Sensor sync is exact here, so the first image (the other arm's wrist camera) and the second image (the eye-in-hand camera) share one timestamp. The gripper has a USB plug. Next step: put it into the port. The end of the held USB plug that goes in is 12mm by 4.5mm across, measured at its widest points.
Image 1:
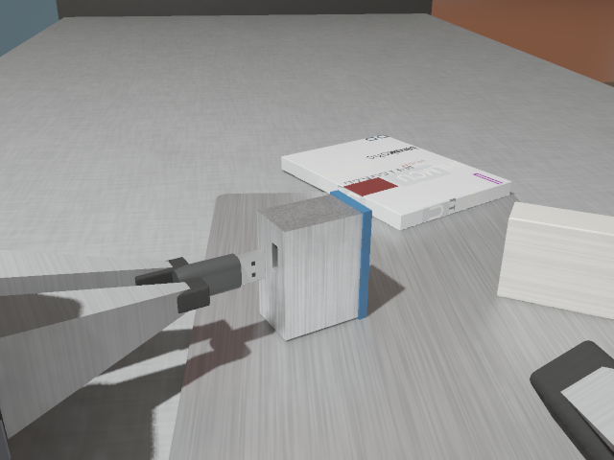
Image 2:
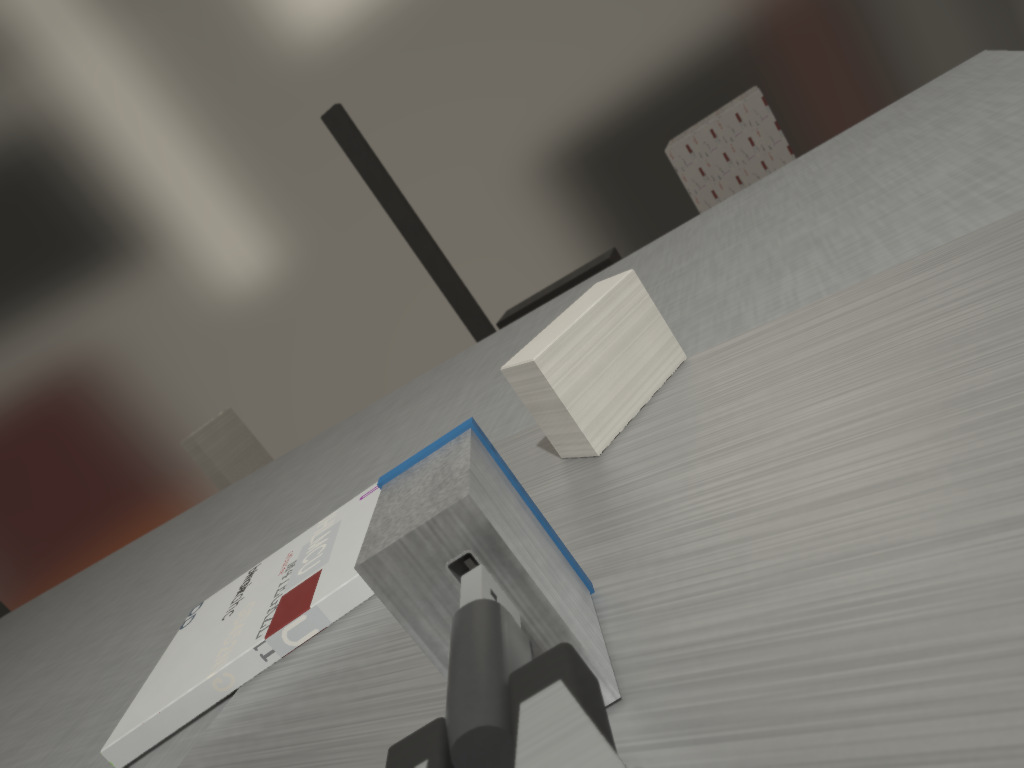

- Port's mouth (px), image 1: (275, 257)
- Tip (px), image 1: (263, 263)
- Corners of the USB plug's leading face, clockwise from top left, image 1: (260, 248), (265, 253), (266, 278), (261, 274)
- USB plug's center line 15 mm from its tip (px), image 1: (230, 272)
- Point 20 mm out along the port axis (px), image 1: (231, 268)
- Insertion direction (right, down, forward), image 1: [0.87, -0.21, 0.46]
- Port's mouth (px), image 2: (477, 583)
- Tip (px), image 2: (490, 594)
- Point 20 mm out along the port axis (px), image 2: (477, 652)
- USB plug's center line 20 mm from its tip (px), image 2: (493, 670)
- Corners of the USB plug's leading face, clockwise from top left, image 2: (460, 576), (481, 562), (520, 612), (499, 625)
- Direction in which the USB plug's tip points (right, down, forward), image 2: [-0.05, -0.24, 0.97]
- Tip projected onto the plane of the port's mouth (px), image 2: (489, 573)
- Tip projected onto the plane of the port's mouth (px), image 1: (278, 259)
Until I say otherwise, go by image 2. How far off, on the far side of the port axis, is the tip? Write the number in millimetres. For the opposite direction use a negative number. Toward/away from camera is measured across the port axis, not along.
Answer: -2.0
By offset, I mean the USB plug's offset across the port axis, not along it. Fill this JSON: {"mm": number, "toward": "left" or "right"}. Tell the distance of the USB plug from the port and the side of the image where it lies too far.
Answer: {"mm": 2.3, "toward": "right"}
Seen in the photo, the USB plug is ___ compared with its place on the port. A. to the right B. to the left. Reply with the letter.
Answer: A
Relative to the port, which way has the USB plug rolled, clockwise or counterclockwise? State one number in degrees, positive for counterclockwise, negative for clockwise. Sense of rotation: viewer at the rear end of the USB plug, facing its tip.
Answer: 0
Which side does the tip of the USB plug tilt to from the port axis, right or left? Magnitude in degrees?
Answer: 0°
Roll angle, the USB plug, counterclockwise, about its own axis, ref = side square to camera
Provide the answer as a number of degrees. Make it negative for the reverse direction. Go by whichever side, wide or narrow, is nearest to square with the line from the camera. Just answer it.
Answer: 32
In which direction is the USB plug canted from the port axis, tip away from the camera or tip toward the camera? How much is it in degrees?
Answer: 0°
